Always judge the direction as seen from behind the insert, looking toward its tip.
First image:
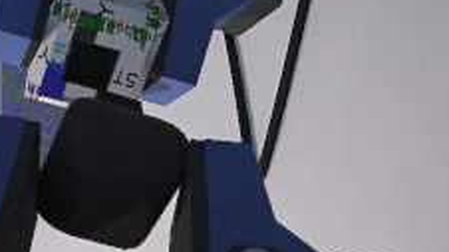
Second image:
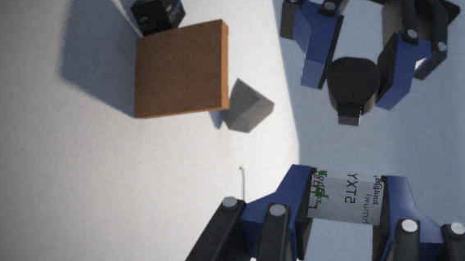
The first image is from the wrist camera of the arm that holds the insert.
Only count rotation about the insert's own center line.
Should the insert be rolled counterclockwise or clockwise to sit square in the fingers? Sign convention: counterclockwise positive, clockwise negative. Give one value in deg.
15.7
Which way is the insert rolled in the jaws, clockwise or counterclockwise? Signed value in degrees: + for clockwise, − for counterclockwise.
15.7
